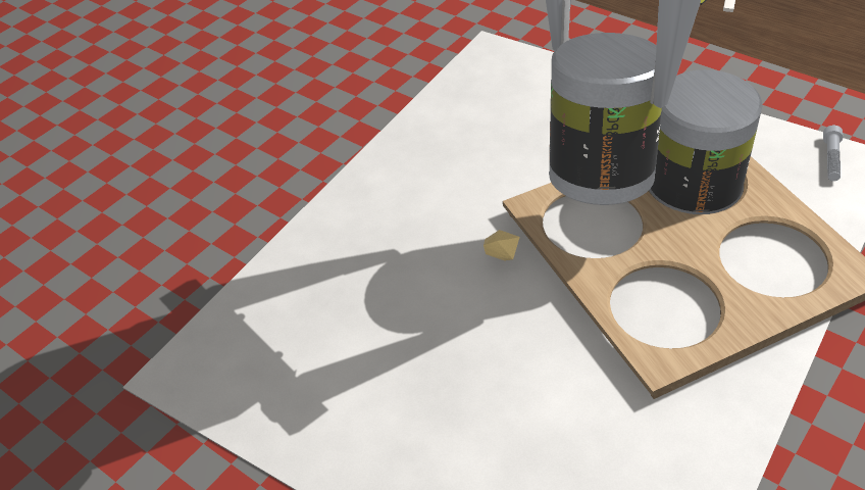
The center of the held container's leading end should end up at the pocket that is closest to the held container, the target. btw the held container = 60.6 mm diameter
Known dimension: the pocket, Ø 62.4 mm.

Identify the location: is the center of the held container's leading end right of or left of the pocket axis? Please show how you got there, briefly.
Bottom at (601, 177), pocket at (592, 219)
Gap along the axis ≈ 45.8 mm
Pushed straight in, it lands at (596, 232)
Its miss has a component of 4.5 px right
Scale that way ≈ 1.63 px/mm
Offset = 4.5 / 1.63 = 2.8 mm
So: Right

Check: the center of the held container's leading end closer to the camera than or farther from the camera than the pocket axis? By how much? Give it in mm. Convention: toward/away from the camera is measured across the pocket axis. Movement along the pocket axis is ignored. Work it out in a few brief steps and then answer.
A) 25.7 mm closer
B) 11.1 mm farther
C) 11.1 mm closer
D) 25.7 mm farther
Bottom at (601, 177), pocket at (592, 219)
Gap along the axis ≈ 45.8 mm
Pushed straight in, it lands at (596, 232)
Its miss has a component of 12.6 px closer to the camera
Scale that way ≈ 1.14 px/mm
Offset = 12.6 / 1.14 = 11.1 mm
So: C

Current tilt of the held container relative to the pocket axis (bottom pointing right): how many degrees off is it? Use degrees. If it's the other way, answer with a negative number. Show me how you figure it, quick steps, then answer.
Bottom at (601, 177)
50 mm back along its center line: (605, 101)
If it were straight, that would be at (607, 109)
The difference has a component of 2.1 px left
At about 1.85 px/mm, that's 2.1 / 1.85 = 1.1 mm
Its top leans asin(1.1 / 50) = 1° that way, so its bottom points right
So: 1

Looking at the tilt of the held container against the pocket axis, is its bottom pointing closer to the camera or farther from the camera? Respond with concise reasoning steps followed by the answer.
Bottom at (601, 177)
50 mm back along its center line: (605, 101)
If it were straight, that would be at (607, 109)
The difference has a component of 9.3 px farther from the camera
At about 1.13 px/mm, that's 9.3 / 1.13 = 8.2 mm
Its top leans asin(8.2 / 50) = 9° that way, so its bottom points closer to the camera
So: Closer

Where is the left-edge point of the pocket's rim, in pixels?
(543, 215)

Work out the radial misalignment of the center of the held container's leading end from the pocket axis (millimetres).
11.4 mm
